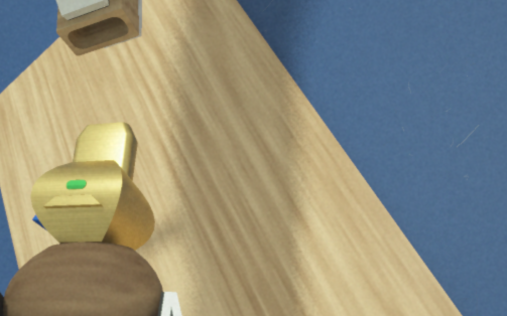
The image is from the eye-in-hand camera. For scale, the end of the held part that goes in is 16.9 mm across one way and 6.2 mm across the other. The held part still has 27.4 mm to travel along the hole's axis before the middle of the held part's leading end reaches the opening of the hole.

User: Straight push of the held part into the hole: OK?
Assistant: No. Tilt the held part's rear end 6.6° right and 4.5° towards the camera, pivoting on its leading end. Roll it 6.5° counterclockwise, as seen from its rear end. Shift the held part 3.5 mm left and 5.1 mm towards the camera. Then guide it straight in.

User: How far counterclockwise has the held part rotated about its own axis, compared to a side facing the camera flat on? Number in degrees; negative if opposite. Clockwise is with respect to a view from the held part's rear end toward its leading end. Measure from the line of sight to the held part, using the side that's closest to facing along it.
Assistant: 30.0
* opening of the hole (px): [98, 33]
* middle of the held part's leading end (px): [109, 128]
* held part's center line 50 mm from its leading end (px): [81, 304]
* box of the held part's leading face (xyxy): [83, 121, 134, 134]
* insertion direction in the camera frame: [-0.06, -0.94, 0.32]
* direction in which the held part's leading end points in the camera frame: [0.07, -0.96, 0.28]
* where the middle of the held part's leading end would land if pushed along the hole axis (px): [110, 49]
